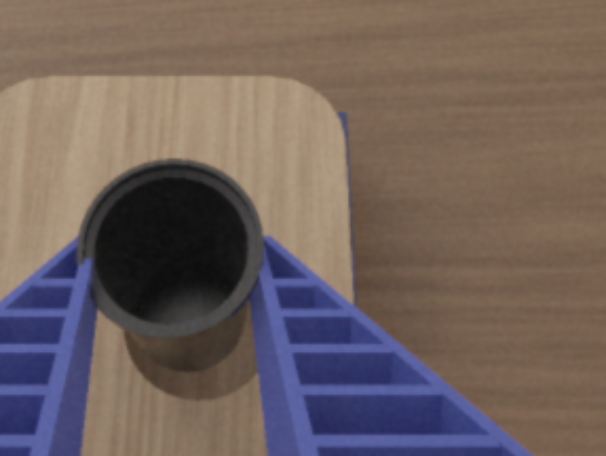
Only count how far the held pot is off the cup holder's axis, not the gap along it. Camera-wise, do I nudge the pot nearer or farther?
nearer
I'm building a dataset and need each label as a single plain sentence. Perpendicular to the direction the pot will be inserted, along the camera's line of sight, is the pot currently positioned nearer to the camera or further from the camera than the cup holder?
It is positioned further from the camera.
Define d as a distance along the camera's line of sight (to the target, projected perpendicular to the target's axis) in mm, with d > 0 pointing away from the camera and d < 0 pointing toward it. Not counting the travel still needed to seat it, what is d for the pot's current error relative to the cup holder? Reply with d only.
1.0
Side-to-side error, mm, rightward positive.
-1.6 mm
